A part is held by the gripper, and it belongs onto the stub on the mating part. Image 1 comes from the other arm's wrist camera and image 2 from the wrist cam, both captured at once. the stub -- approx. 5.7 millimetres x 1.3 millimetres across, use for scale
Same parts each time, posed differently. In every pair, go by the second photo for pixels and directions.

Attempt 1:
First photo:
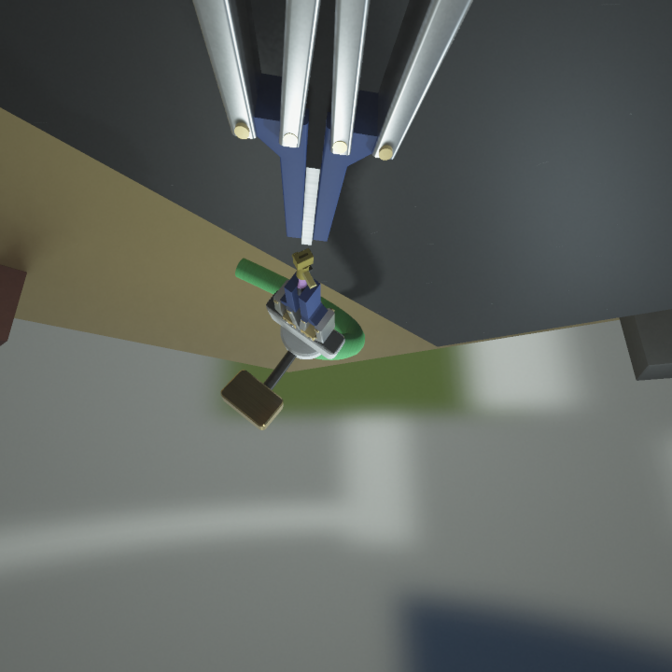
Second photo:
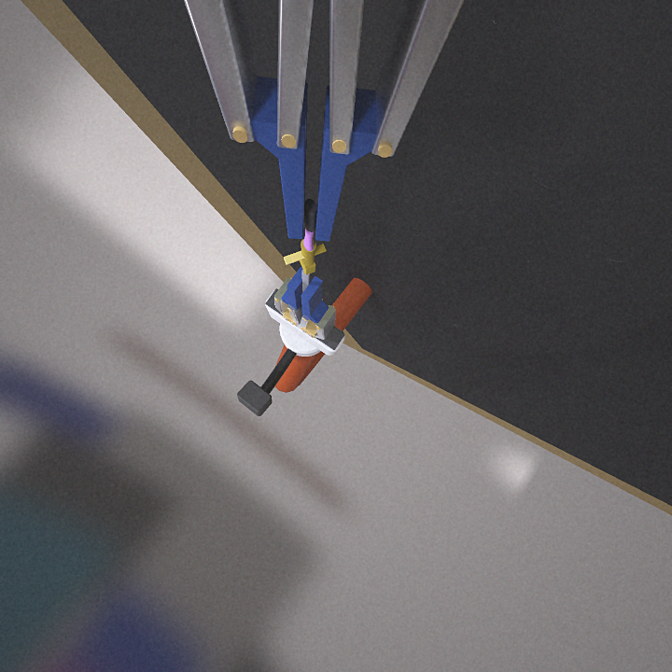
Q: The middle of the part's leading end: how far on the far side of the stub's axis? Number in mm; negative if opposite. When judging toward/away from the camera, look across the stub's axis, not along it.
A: -0.7
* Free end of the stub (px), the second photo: [305, 272]
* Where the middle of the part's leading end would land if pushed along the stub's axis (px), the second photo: [307, 273]

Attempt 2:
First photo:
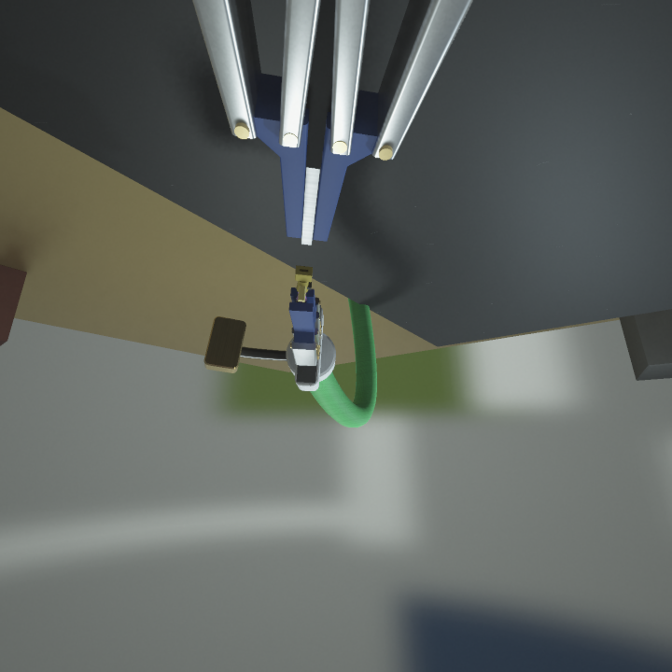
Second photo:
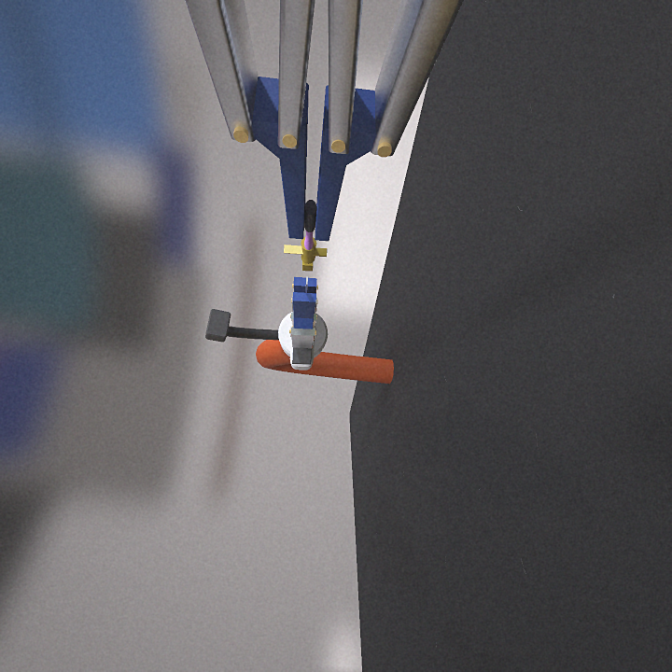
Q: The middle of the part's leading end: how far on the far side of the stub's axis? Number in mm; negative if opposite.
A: 0.0
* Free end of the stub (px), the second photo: [306, 280]
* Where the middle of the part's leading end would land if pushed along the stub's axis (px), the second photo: [306, 280]

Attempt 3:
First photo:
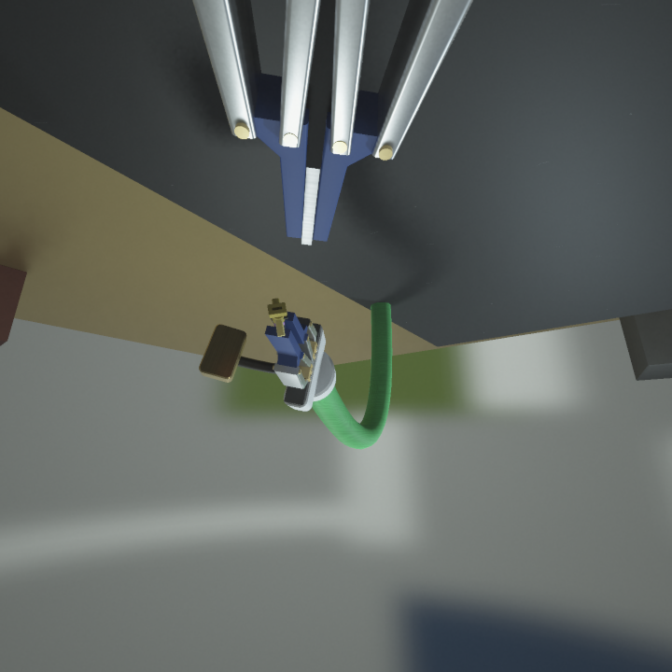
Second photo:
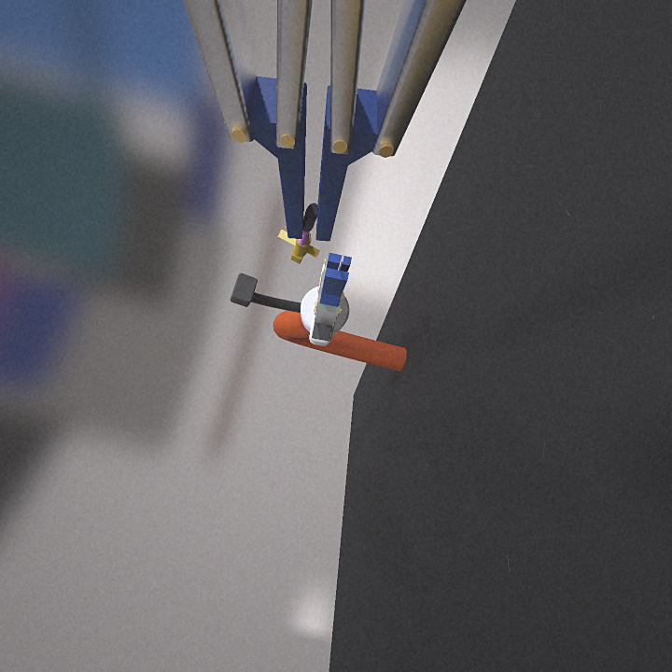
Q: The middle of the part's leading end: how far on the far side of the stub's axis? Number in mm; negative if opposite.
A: -12.9
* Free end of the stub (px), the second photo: [342, 258]
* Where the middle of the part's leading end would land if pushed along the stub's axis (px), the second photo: [299, 268]

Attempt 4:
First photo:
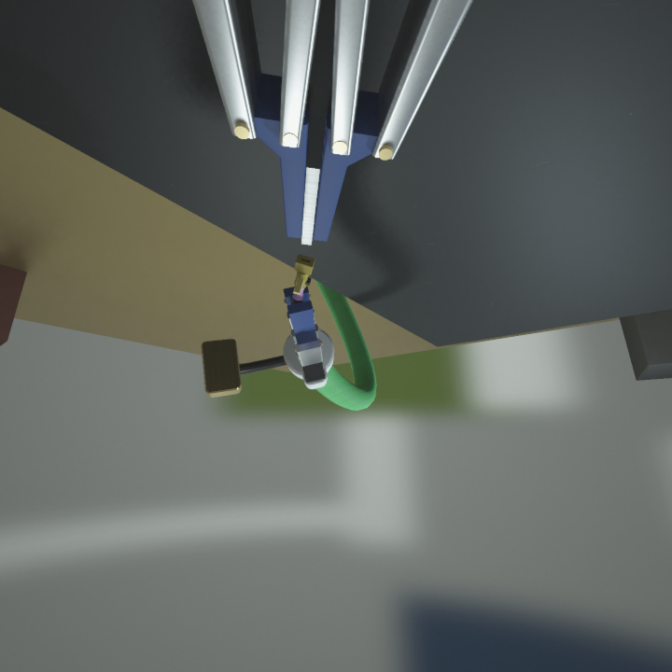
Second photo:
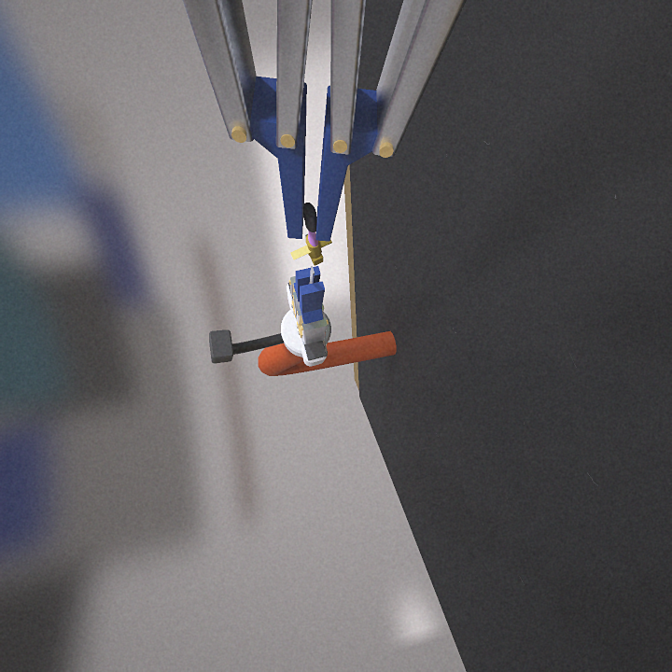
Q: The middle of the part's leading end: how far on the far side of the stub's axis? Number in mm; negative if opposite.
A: 0.7
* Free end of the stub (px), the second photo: [312, 269]
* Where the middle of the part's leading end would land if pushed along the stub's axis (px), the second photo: [314, 268]
